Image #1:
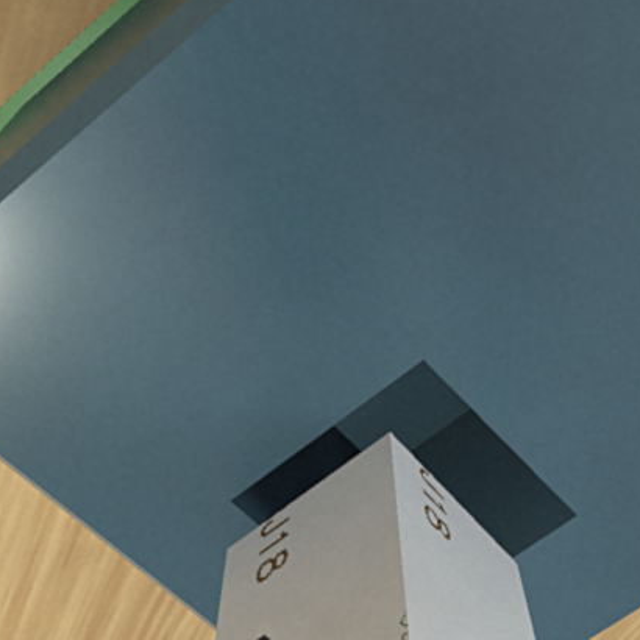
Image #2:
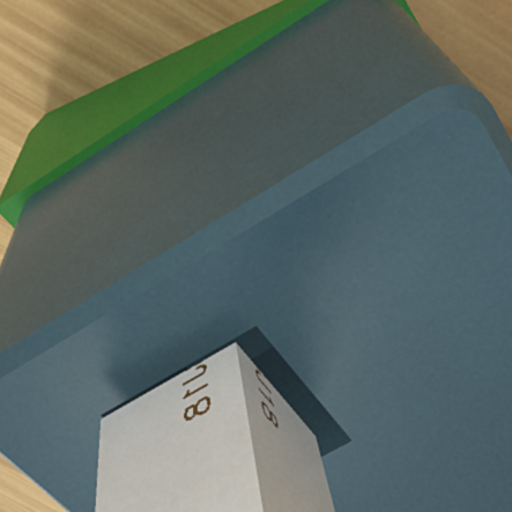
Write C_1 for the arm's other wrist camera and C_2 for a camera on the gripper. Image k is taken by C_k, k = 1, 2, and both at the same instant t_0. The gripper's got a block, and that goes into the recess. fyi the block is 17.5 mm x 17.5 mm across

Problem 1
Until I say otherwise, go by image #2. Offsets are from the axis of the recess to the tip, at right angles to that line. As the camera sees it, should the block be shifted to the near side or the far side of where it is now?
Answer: the far side
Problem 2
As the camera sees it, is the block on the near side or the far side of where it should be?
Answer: the near side
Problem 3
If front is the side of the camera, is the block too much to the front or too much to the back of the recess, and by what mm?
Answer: Too much to the front, 3 mm.
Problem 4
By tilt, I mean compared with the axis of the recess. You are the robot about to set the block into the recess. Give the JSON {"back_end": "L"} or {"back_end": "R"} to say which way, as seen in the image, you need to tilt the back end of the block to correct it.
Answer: {"back_end": "L"}
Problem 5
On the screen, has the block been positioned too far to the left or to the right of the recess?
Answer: It has been positioned too far to the left.
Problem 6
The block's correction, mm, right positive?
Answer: 2 mm
